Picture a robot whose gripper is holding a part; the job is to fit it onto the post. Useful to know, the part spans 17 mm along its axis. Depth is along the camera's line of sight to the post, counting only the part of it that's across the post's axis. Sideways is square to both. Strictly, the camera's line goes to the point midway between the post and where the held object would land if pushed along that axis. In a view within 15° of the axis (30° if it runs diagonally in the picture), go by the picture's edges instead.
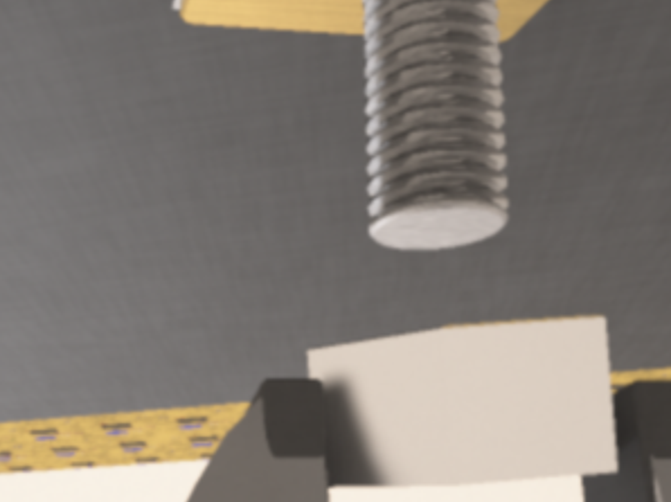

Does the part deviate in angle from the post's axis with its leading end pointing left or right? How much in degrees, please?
Left, 2°
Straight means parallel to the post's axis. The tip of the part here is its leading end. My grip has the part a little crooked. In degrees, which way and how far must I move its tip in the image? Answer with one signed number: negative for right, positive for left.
-2°
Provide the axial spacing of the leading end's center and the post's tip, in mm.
21.4 mm
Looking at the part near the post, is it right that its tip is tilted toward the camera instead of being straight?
Yes
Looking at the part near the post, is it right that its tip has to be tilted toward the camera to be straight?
No
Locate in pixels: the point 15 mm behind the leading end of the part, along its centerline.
(462, 459)
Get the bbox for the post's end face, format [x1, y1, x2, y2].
[374, 208, 503, 249]
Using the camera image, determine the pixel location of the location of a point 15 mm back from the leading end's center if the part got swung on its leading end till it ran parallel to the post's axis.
(456, 458)
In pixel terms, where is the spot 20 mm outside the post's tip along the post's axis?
(442, 362)
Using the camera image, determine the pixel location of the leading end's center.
(452, 337)
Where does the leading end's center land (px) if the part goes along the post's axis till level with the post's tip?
(446, 170)
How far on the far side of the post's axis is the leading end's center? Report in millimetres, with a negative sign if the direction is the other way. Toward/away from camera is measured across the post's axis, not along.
-23.3
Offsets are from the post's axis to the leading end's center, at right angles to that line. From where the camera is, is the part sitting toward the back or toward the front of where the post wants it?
front
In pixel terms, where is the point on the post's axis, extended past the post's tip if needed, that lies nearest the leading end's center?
(442, 371)
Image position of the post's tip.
(437, 230)
